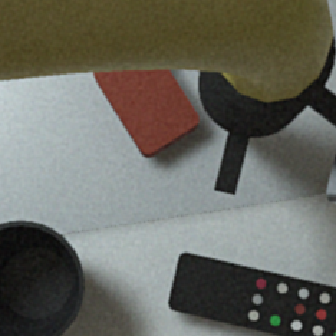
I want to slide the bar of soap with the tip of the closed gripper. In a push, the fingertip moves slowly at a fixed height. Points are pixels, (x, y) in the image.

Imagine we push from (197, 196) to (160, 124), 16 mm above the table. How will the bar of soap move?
It slides along with almost no turn.

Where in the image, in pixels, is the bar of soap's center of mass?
(146, 98)

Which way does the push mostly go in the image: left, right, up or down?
up
